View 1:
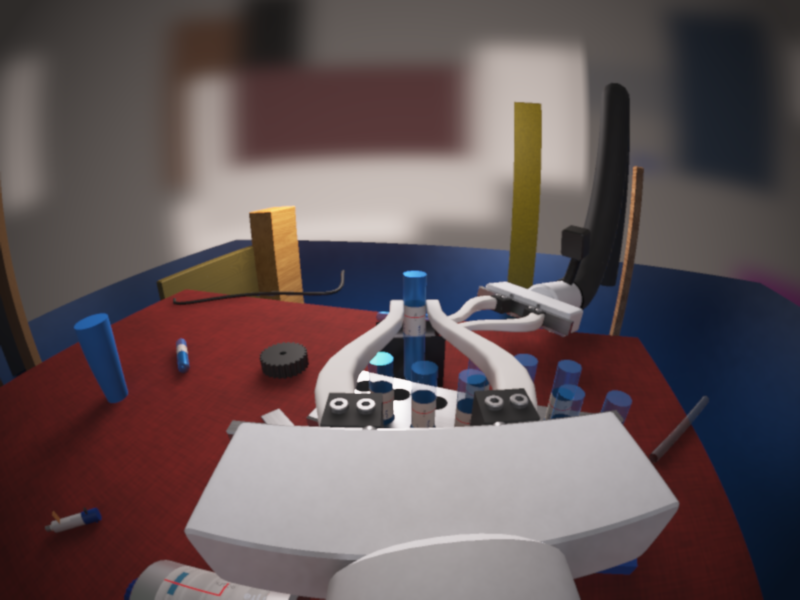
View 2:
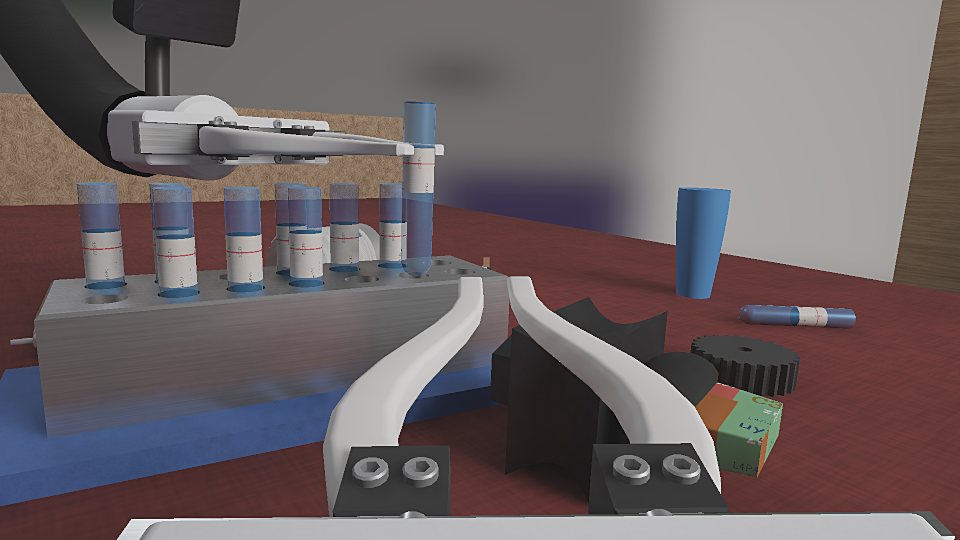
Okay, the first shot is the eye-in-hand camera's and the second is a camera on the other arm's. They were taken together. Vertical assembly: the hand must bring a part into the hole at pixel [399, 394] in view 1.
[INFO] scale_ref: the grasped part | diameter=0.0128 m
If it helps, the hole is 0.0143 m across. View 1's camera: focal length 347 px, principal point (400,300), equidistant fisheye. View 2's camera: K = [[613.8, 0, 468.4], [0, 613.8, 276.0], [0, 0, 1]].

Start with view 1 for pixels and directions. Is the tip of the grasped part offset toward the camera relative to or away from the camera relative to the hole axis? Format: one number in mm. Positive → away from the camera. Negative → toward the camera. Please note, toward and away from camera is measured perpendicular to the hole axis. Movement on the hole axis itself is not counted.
10.7

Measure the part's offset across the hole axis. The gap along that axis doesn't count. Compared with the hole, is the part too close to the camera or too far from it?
Too far
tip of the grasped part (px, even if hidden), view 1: (413,381)
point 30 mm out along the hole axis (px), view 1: (398,352)
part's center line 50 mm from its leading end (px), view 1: (414,308)
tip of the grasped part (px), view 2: (416,275)
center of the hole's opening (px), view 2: (413,275)
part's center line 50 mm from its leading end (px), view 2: (418,155)
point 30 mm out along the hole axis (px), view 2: (414,208)
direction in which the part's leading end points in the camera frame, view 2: [-0.04, 0.98, 0.21]
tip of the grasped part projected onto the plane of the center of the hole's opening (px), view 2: (415,282)
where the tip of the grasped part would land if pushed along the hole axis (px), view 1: (413,384)

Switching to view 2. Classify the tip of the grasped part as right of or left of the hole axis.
right

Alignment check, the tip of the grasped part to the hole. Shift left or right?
left
